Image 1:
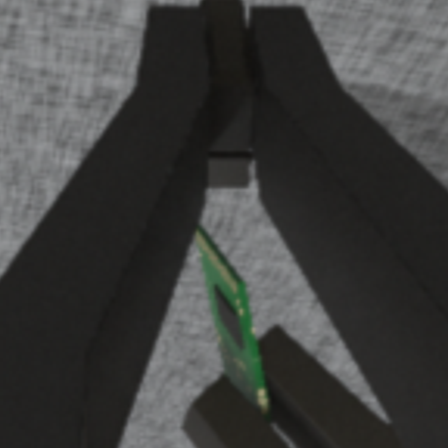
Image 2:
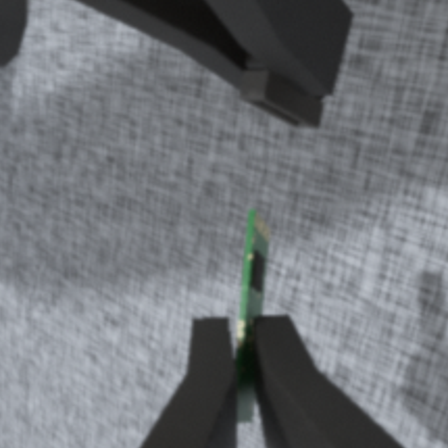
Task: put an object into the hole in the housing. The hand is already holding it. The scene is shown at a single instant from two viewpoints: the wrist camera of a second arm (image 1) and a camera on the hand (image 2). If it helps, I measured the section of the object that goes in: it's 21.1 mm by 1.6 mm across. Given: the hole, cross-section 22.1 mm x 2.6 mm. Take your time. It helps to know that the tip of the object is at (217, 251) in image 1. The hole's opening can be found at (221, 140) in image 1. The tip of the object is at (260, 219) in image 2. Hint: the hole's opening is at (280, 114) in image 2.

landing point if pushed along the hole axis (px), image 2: (281, 114)
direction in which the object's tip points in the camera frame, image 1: [-0.18, -0.88, -0.45]

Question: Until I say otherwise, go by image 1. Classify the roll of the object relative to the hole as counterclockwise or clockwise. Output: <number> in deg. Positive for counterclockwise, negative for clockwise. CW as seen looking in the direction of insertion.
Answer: -22

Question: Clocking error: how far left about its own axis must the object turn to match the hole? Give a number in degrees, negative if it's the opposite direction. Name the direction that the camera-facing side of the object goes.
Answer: +22
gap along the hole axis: 28.0 mm
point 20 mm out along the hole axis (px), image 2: (265, 189)
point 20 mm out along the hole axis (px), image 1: (217, 221)

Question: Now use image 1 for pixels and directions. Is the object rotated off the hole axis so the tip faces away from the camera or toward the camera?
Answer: away
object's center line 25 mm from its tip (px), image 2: (251, 312)
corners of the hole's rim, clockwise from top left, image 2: (252, 102), (261, 102), (306, 126), (298, 125)

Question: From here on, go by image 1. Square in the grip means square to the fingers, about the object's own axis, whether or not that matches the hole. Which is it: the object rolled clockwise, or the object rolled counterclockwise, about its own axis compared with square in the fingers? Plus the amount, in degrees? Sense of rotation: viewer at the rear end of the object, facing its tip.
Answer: 17° counterclockwise
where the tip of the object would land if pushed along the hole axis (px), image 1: (223, 140)

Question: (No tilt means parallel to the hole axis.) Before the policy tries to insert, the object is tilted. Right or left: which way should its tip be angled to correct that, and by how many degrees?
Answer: Right, 11 degrees
